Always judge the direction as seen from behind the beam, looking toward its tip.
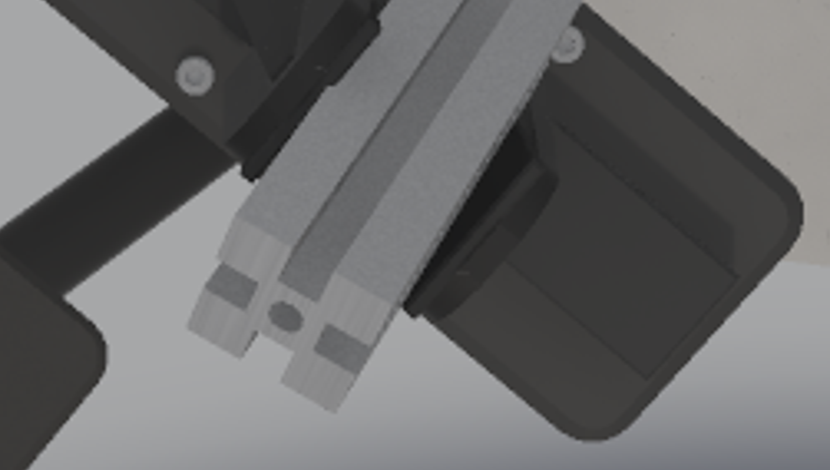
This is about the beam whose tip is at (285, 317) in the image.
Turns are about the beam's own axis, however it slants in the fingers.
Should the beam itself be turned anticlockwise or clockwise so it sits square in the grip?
Anticlockwise
